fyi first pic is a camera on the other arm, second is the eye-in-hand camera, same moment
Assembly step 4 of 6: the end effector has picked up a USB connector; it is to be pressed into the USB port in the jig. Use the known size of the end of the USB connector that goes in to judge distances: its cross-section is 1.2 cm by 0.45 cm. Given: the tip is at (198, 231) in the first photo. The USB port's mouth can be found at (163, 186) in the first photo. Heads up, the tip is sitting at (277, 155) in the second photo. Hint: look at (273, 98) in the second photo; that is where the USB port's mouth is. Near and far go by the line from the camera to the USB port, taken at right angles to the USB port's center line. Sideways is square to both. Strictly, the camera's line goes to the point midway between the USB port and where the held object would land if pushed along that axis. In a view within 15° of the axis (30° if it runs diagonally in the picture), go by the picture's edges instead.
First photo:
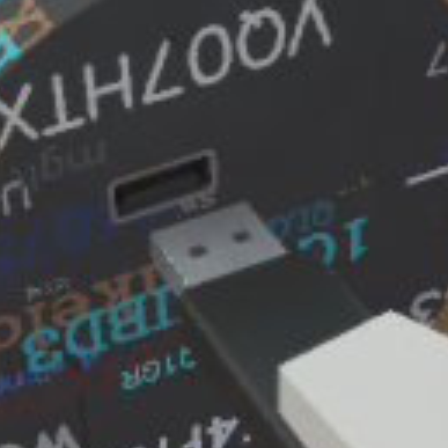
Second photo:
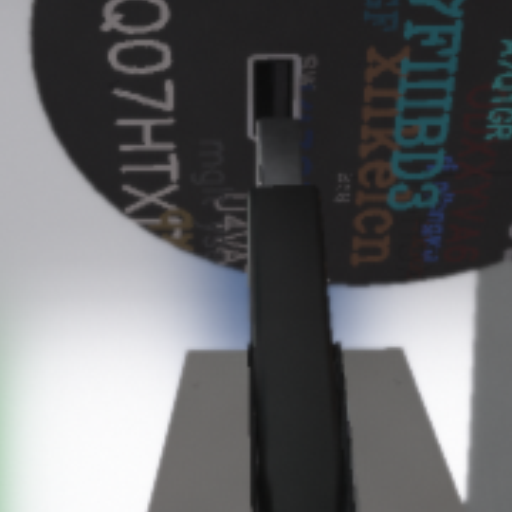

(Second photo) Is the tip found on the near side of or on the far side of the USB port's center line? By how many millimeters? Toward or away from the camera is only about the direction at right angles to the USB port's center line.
near side, 0.1 mm
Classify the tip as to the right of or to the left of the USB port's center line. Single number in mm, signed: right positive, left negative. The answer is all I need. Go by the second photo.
0.0
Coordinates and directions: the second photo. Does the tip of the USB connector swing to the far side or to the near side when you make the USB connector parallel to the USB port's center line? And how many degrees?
0 degrees
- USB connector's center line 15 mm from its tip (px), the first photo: (258, 308)
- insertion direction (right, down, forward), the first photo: [-0.41, -0.64, 0.65]
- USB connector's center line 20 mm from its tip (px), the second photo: (286, 290)
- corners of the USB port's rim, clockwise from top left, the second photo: (253, 59), (294, 58), (292, 135), (253, 136)
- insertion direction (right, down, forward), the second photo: [-0.02, -0.76, 0.64]
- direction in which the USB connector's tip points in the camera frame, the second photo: [-0.02, -0.77, 0.64]
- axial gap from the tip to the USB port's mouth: 9.6 mm
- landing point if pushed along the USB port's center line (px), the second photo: (273, 97)
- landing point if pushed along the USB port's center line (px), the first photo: (163, 186)
